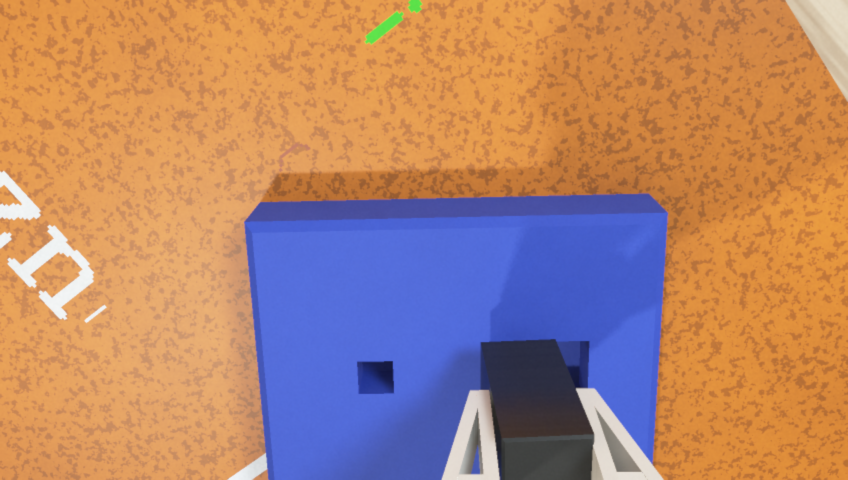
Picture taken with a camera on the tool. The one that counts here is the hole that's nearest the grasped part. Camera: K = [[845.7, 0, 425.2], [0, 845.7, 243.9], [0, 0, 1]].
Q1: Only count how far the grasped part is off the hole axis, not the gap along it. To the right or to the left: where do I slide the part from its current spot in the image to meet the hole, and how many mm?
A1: To the right, 7.2 mm
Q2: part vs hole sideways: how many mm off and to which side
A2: 7.2 mm, left
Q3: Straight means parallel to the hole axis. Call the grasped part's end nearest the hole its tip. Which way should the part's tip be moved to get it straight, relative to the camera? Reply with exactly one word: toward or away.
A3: away
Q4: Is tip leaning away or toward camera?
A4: toward
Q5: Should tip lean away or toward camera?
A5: away
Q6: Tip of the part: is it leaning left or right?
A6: Left.
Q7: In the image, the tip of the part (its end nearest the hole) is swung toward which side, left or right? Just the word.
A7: left
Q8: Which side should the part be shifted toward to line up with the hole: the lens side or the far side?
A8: the far side
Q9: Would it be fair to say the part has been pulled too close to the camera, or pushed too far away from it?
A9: pulled
